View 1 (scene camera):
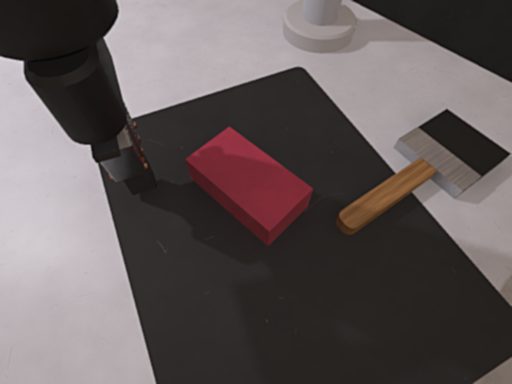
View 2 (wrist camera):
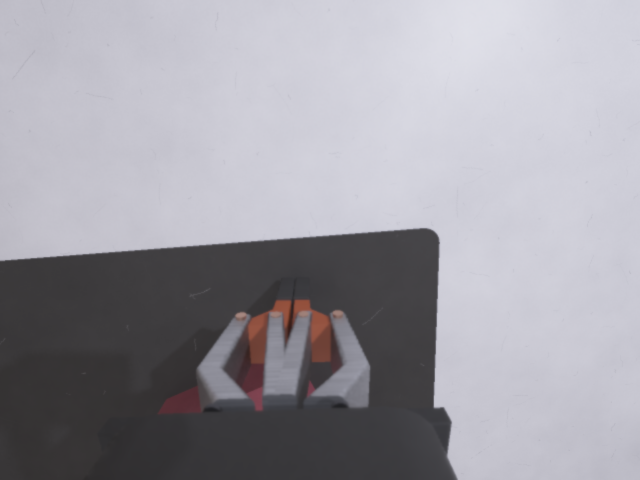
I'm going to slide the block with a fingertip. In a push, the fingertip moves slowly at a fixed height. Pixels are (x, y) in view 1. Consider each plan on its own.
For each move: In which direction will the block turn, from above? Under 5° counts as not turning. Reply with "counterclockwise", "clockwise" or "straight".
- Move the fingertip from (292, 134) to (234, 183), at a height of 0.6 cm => counterclockwise
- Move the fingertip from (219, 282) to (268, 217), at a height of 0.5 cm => counterclockwise
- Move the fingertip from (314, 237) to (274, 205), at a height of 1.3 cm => straight
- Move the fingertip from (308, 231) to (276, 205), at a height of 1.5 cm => straight
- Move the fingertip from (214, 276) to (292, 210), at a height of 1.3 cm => counterclockwise
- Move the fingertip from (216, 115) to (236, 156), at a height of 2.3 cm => straight
